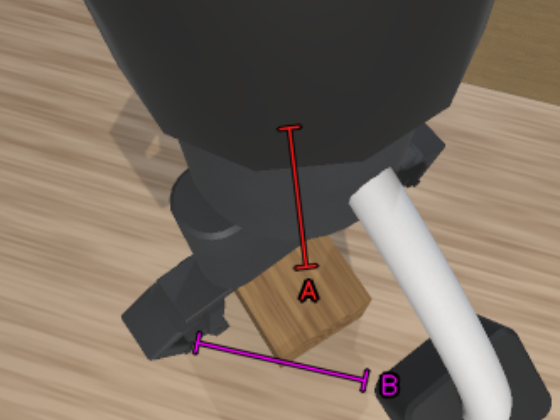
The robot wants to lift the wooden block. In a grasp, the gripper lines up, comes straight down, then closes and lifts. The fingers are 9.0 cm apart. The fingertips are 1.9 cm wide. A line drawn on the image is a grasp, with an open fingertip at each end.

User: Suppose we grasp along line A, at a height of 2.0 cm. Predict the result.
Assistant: A finger hits the wooden block on the way in.
